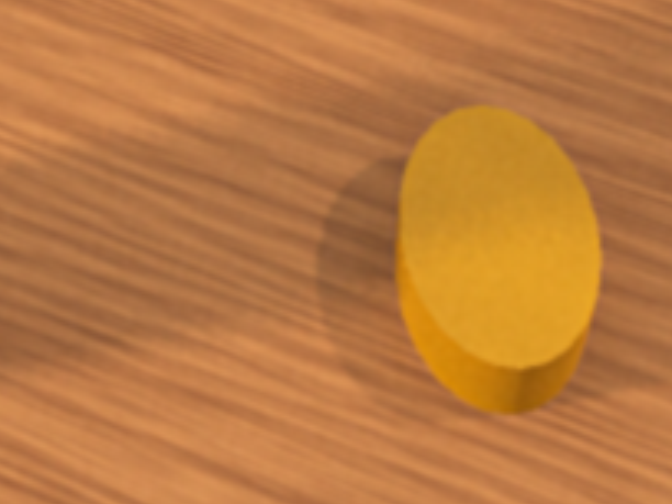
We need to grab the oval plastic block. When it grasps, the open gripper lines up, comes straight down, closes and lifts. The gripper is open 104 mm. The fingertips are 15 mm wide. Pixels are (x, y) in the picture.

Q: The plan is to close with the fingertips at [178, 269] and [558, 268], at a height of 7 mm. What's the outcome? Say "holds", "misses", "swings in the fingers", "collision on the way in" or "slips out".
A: collision on the way in
